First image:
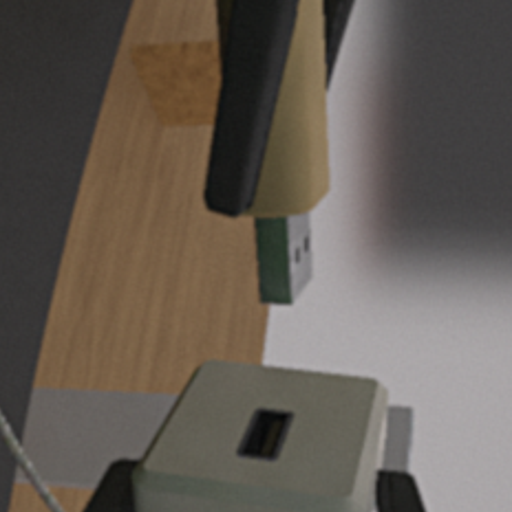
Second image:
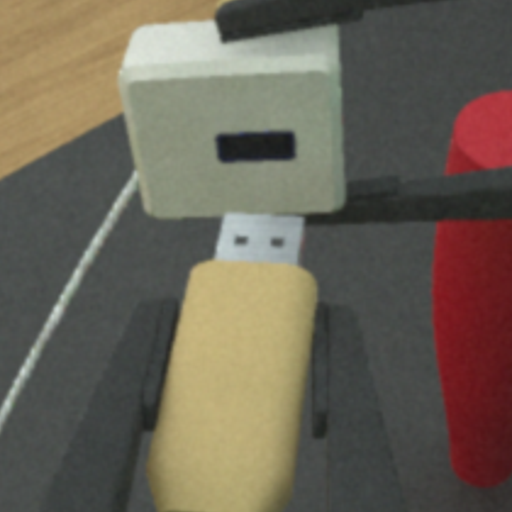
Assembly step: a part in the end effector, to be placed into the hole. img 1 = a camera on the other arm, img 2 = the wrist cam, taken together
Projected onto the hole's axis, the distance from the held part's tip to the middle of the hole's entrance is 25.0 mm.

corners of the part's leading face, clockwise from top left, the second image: (224, 211), (304, 215), (305, 236), (227, 232)
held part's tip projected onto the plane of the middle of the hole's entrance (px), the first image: (284, 447)
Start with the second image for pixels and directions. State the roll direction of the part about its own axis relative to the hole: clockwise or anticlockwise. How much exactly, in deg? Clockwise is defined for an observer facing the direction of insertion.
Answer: 2° clockwise
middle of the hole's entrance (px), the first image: (266, 433)
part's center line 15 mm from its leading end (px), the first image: (281, 179)
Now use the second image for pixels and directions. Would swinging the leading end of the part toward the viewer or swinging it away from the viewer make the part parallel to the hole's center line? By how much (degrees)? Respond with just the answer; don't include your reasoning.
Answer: 6° away
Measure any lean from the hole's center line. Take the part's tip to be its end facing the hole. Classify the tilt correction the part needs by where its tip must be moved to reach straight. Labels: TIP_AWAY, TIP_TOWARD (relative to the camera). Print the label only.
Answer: TIP_AWAY
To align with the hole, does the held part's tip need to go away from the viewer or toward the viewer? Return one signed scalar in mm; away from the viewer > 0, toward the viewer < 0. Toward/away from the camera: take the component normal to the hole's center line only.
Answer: 4
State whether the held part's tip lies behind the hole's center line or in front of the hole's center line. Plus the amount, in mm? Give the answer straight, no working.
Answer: 4 mm in front
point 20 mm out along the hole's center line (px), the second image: (249, 220)
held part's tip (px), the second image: (265, 224)
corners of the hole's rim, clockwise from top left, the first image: (259, 410), (289, 414), (272, 458), (240, 454)
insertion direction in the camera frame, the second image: [0.03, -0.68, 0.73]
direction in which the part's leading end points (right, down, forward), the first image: [0.05, 0.89, 0.45]
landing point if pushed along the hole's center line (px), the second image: (271, 129)
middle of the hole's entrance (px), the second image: (256, 146)
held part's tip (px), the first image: (287, 290)
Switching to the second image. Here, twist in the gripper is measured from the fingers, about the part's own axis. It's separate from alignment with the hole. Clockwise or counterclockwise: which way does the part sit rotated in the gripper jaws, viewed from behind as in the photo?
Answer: Counterclockwise
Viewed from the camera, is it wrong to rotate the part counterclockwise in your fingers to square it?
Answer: Yes
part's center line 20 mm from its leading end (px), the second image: (246, 328)
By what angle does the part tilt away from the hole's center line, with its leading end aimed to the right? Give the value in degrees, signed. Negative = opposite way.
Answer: 4
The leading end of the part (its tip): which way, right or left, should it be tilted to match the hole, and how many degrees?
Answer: Left, 4°
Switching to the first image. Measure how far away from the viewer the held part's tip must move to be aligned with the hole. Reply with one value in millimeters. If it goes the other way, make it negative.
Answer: 4
